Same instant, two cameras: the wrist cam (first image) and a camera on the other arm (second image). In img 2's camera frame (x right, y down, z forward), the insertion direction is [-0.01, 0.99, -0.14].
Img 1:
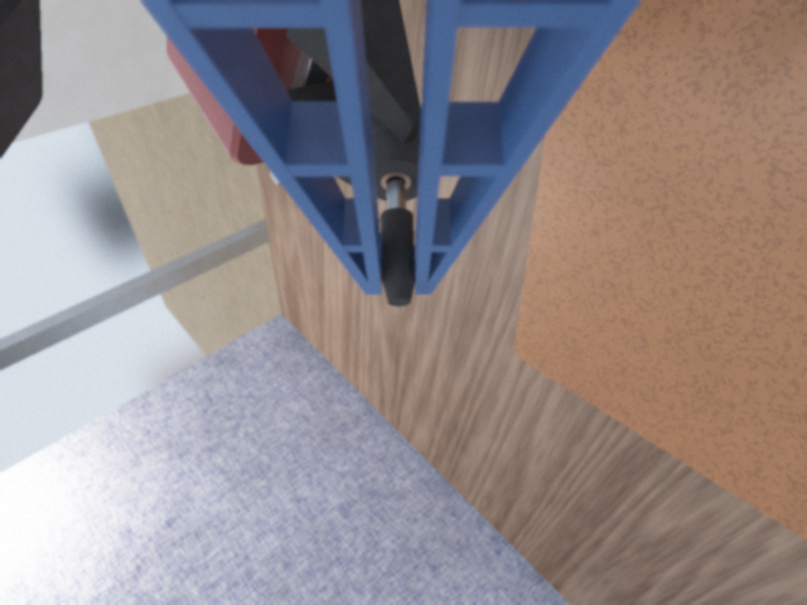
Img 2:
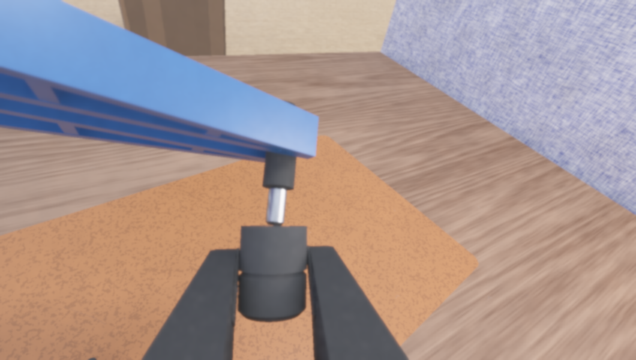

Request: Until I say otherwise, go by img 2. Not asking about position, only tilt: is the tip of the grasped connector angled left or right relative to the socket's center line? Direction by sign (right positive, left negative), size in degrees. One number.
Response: -4
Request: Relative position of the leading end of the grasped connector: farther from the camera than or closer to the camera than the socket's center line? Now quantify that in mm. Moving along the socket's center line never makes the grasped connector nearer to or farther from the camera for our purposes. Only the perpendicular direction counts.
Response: 0.0 mm
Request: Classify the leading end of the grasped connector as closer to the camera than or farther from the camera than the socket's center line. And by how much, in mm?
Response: 0.0 mm
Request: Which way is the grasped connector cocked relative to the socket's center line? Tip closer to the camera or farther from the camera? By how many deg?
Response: closer, 4°
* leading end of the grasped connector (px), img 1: [395, 183]
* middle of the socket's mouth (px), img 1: [395, 182]
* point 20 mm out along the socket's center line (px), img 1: [395, 240]
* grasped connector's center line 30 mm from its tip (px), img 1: [398, 277]
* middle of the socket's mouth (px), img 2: [274, 225]
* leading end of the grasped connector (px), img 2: [274, 224]
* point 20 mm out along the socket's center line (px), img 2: [276, 158]
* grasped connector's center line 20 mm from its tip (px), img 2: [280, 158]
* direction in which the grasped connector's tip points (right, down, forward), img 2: [-0.07, 0.98, -0.21]
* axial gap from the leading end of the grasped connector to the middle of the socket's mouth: 0.3 mm
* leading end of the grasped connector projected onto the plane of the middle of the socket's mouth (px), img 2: [274, 225]
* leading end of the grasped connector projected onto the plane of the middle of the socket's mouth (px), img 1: [395, 182]
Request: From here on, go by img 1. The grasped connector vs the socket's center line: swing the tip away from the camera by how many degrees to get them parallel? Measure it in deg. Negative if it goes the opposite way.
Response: 5
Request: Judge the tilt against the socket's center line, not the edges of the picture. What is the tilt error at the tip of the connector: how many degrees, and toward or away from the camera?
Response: 5° toward the camera
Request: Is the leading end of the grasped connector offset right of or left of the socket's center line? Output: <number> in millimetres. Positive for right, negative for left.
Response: 0.0
